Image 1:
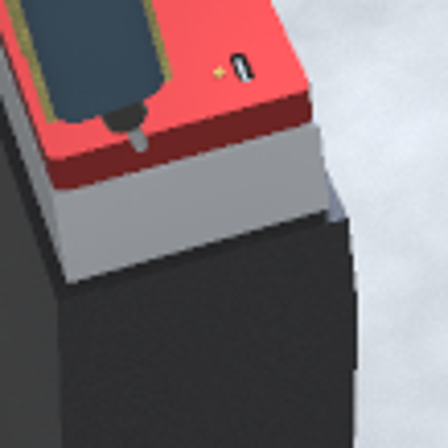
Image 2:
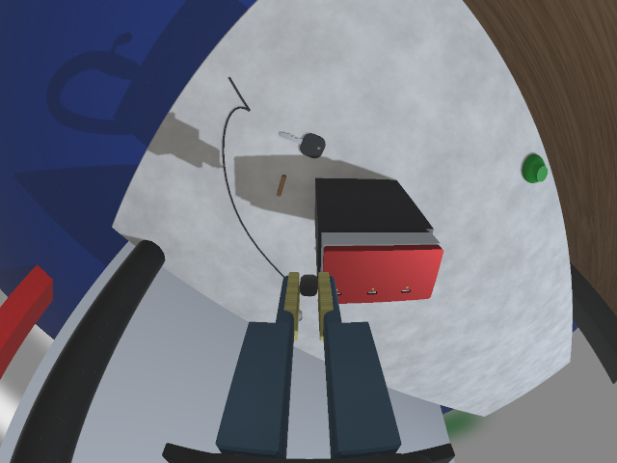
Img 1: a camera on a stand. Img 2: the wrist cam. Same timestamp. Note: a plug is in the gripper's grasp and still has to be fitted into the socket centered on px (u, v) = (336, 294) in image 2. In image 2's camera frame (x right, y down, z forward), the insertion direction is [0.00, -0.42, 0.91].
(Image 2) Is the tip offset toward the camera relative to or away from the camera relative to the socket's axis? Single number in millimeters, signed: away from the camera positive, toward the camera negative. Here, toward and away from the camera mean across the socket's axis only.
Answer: -26
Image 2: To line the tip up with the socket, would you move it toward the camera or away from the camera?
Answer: Away
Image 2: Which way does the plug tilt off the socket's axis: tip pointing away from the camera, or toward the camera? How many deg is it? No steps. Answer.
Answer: 14° away
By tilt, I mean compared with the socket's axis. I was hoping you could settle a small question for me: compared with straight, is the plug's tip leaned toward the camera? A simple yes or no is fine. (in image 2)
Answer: No
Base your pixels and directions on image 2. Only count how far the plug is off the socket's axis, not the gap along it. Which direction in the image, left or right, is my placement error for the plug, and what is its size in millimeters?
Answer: Left, 19 mm
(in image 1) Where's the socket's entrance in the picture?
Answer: (241, 67)
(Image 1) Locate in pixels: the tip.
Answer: (137, 137)
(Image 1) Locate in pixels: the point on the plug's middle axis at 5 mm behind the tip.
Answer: (128, 118)
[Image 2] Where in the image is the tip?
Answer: (309, 276)
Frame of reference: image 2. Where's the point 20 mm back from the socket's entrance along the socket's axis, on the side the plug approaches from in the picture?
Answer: (338, 310)
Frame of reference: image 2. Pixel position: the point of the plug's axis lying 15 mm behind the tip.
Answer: (308, 284)
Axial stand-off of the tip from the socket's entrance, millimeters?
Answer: 9 mm
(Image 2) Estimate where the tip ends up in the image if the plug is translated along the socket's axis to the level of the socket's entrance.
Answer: (309, 268)
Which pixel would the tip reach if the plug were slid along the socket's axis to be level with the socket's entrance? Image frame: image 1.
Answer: (143, 176)
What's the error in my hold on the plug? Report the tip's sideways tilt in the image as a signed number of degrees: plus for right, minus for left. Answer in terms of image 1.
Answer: 14°
